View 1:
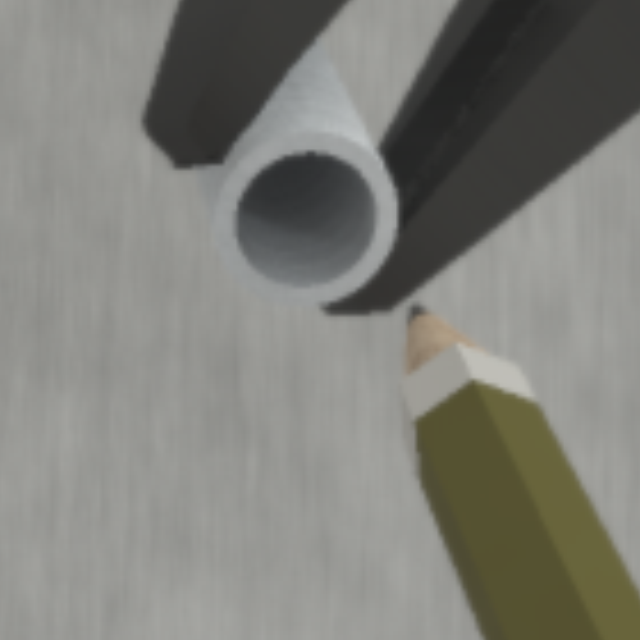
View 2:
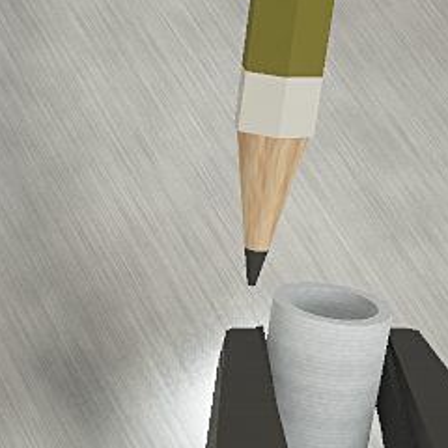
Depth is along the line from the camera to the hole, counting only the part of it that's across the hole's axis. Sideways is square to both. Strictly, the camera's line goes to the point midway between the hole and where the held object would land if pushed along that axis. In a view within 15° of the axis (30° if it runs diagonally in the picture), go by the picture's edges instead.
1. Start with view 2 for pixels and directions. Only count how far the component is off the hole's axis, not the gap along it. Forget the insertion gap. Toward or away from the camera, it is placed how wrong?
Too much toward the camera
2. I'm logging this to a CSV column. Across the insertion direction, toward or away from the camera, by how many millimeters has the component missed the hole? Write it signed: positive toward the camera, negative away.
4.5
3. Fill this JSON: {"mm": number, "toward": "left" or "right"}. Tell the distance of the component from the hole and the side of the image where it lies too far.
{"mm": 9.9, "toward": "left"}
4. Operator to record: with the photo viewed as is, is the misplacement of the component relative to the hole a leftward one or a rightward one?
Leftward
